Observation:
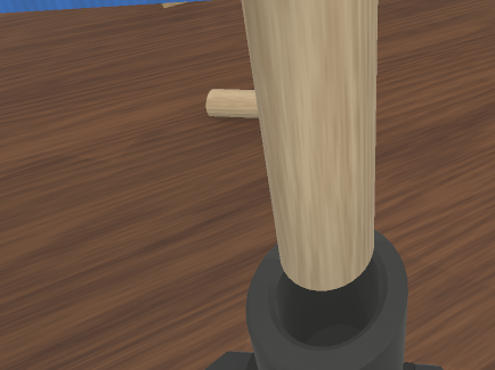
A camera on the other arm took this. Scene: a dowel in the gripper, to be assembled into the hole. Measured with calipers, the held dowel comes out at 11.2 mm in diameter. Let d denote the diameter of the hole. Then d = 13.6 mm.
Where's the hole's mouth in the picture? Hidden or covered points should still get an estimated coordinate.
(329, 284)
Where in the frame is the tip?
(327, 244)
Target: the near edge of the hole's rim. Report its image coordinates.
(333, 341)
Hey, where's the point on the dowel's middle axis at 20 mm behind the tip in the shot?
(319, 110)
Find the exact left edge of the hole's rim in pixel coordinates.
(274, 295)
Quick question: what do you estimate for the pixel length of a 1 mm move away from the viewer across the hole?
7.5
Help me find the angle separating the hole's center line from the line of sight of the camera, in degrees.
32
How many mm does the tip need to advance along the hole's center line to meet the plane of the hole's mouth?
7.5 mm
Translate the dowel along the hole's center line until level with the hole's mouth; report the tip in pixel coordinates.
(330, 282)
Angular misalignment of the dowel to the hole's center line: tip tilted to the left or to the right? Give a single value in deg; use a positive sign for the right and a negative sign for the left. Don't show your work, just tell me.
-1
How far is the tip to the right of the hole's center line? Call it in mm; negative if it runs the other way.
0.2
